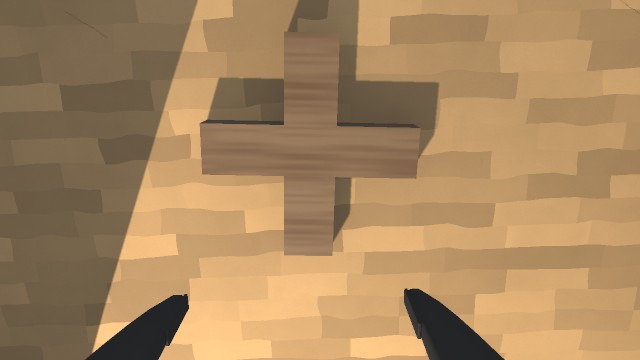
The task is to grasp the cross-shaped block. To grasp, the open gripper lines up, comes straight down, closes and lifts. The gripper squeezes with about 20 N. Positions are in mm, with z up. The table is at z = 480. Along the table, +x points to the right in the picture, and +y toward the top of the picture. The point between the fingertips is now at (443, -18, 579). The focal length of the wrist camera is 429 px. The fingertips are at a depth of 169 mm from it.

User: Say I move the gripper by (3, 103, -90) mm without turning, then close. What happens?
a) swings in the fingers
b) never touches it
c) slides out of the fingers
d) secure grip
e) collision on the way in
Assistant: d

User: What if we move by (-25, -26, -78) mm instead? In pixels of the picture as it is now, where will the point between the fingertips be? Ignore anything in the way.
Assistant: (260, 269)

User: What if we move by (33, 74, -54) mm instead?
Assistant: (369, 98)
